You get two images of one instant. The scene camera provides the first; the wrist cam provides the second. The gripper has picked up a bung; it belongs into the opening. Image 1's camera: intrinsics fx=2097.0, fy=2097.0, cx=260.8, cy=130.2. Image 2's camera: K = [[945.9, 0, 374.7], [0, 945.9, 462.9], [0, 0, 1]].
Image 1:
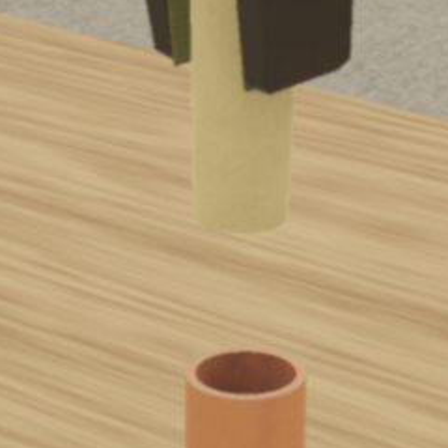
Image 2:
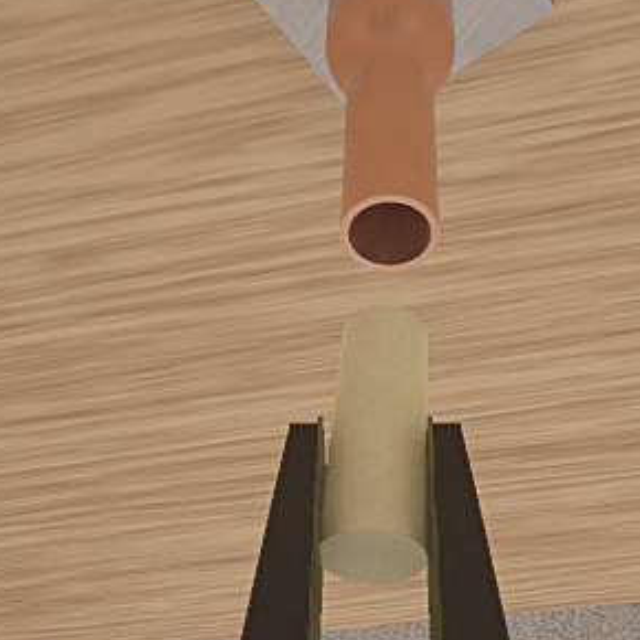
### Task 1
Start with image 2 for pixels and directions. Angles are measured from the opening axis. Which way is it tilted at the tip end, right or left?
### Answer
right

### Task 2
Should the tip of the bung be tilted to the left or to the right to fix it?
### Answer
The tip should be tilted to the left.

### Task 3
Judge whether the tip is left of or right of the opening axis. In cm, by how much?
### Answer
Left, 0.08 cm

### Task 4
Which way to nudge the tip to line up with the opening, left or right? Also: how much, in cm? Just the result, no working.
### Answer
Right, 0.08 cm

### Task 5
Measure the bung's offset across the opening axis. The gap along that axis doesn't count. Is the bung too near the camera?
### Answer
Yes

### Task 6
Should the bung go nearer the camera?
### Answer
No

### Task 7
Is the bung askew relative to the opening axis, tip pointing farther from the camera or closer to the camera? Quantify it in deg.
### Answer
Farther, 1 deg
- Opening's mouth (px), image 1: (245, 372)
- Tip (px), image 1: (240, 214)
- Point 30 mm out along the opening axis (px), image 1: (247, 194)
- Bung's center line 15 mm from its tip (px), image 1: (242, 122)
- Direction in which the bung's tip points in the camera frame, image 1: [-0.02, 0.93, 0.36]
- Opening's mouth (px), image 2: (389, 234)
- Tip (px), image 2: (384, 334)
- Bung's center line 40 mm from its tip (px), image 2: (373, 530)
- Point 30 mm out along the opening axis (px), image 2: (389, 353)
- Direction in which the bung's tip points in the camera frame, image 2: [0.05, -0.82, 0.58]
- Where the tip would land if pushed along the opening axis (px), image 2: (385, 226)
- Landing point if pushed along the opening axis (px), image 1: (238, 377)

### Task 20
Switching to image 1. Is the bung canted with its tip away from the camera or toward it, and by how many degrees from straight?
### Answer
Tip away from the camera, 2°

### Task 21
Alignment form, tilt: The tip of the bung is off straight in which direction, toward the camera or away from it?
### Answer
The tip is off straight by 2° away from the camera.

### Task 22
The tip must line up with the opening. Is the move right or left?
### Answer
Right

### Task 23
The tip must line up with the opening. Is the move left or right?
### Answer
Right
